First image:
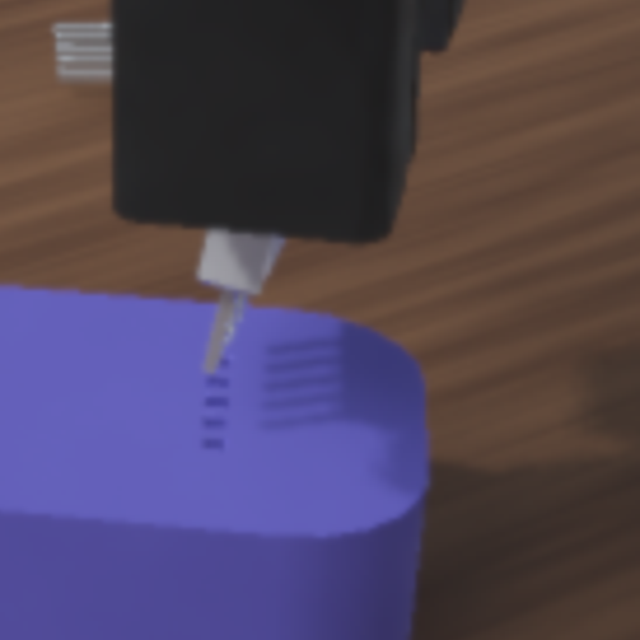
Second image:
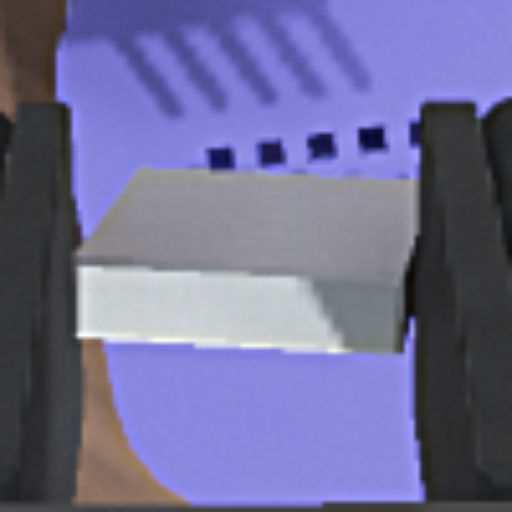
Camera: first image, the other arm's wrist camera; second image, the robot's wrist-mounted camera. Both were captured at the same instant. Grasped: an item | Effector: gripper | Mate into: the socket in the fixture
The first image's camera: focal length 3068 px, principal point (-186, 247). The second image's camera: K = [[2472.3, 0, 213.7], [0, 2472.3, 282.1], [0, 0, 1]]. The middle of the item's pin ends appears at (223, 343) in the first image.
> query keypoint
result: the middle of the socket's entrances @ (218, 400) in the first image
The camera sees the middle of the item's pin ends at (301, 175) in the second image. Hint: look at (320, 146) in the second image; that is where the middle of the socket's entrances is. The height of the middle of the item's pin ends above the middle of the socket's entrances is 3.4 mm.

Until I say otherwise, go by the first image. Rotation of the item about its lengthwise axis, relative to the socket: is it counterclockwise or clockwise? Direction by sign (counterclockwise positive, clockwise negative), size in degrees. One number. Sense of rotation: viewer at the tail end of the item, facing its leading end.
-8

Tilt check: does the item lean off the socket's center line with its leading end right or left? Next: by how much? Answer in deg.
left, 9°

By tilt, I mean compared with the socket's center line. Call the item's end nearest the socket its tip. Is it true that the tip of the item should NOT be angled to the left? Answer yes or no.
yes

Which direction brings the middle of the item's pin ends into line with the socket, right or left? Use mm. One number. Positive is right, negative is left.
0.0

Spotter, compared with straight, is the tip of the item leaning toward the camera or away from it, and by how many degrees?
Toward the camera, 8°

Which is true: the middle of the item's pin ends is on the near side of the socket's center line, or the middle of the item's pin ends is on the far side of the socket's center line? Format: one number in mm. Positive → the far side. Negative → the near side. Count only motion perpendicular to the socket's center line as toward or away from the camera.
+1.0

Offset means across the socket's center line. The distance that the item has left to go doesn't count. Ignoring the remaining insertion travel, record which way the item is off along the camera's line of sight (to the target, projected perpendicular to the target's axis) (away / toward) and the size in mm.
Away, 1.0 mm
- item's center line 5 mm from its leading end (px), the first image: (242, 265)
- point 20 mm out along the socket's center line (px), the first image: (241, 93)
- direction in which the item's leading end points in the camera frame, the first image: [-0.18, 0.92, 0.34]
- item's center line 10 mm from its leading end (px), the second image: (271, 236)
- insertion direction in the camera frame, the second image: [0.01, -0.44, 0.90]
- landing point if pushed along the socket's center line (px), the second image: (300, 148)
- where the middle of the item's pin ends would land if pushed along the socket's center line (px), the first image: (219, 392)

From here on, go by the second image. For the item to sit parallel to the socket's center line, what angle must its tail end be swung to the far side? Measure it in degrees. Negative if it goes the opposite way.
+8

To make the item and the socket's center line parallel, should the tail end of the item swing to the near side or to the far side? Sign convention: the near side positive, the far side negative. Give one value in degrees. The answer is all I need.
-8
